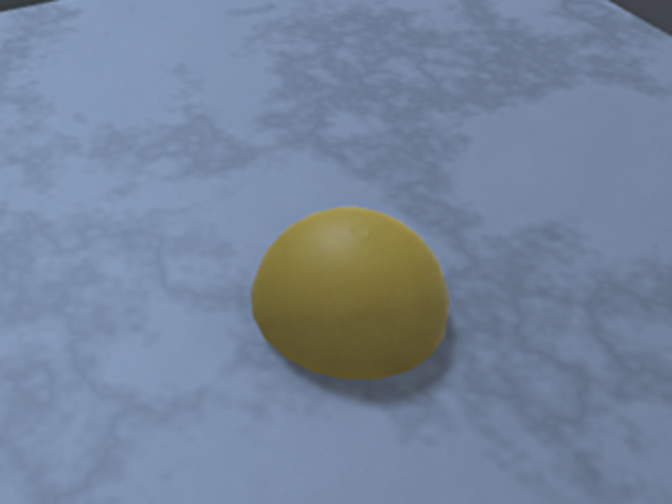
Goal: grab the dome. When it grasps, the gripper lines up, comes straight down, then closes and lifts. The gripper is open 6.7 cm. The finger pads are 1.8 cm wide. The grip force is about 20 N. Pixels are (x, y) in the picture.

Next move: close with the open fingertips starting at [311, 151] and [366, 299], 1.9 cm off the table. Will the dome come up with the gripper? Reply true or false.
false
